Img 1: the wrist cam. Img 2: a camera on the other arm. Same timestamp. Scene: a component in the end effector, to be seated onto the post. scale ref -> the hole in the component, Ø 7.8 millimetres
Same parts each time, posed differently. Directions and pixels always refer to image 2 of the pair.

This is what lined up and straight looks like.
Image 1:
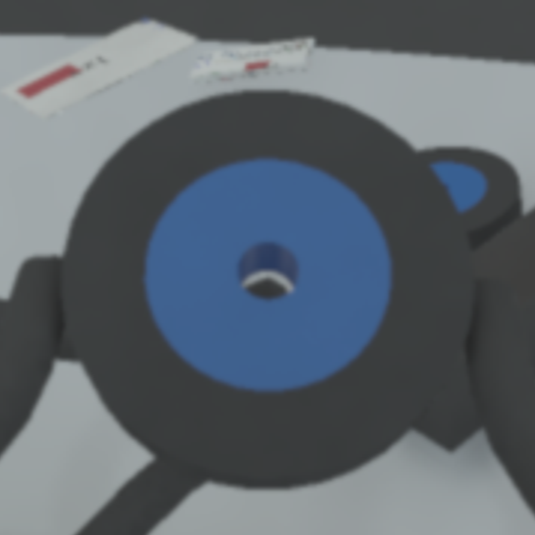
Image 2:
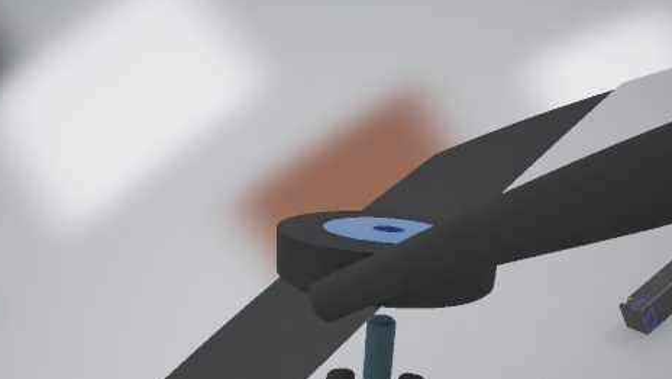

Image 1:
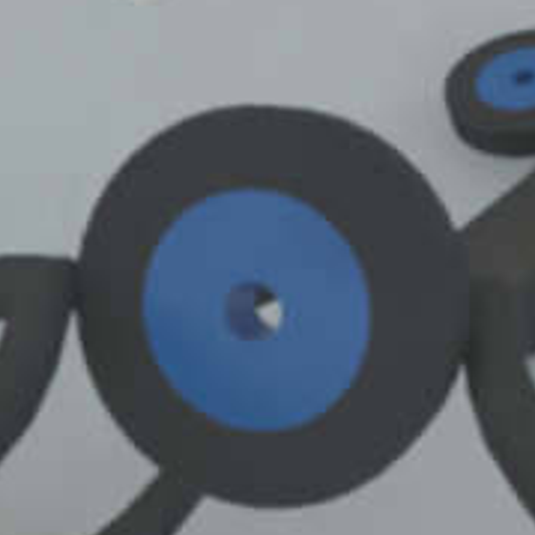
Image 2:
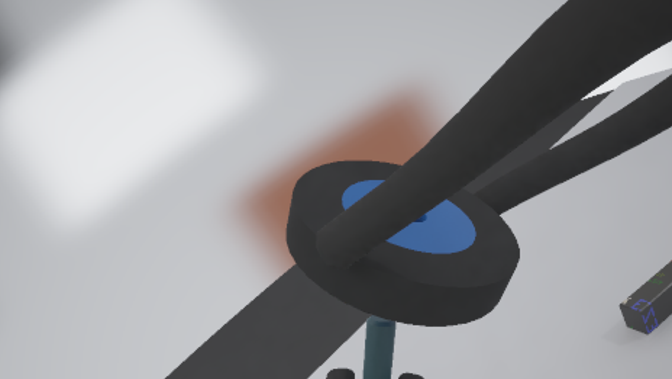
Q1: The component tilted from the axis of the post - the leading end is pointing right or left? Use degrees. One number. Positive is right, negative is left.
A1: -11.2
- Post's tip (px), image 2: (381, 317)
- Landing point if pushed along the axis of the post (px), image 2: (391, 322)
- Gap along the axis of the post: 17.8 mm

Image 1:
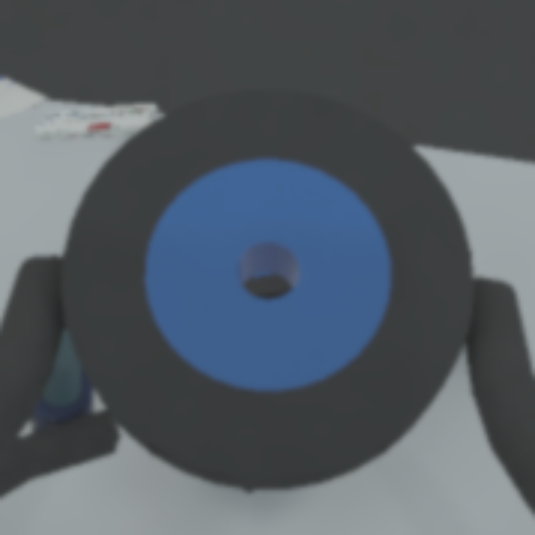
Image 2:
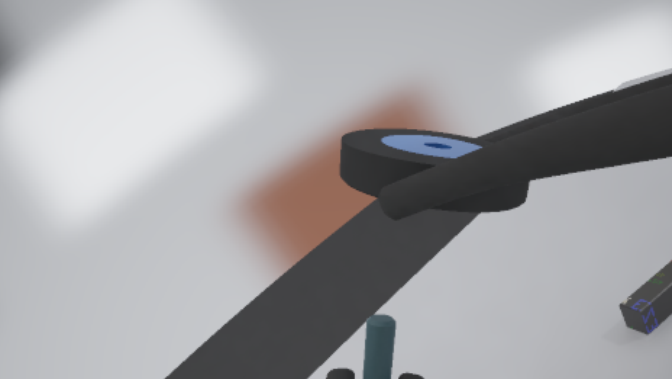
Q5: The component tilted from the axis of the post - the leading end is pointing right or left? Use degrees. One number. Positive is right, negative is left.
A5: -1.4
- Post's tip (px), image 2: (381, 317)
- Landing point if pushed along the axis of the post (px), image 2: (422, 290)
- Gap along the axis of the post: 32.3 mm

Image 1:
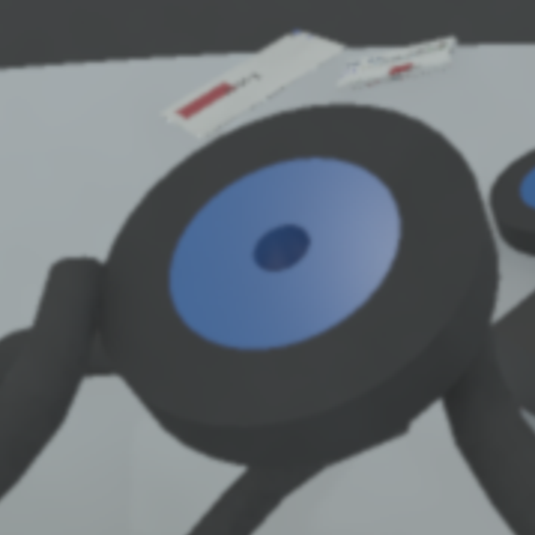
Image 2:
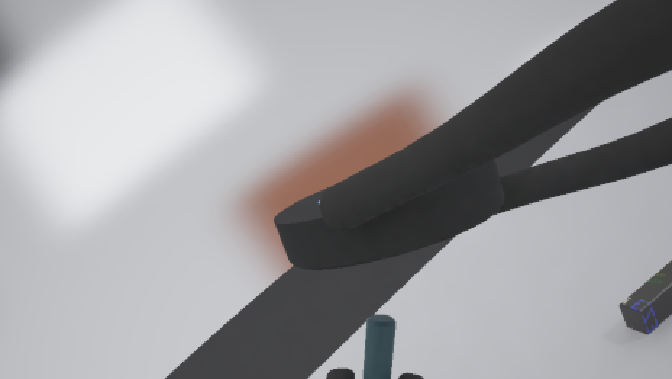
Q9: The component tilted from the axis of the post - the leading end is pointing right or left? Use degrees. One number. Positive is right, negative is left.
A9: 21.1
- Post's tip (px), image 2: (381, 317)
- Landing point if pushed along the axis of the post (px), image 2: (388, 318)
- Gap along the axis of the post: 23.8 mm

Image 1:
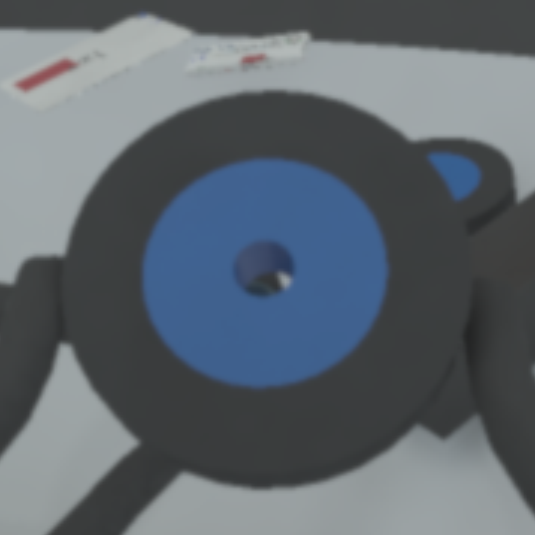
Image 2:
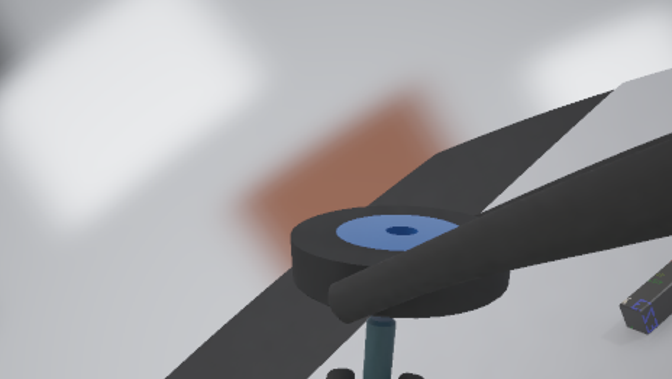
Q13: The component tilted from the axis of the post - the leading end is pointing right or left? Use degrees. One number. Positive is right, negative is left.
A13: 3.5
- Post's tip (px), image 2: (381, 317)
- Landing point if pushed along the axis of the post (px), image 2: (396, 317)
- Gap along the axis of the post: 11.6 mm
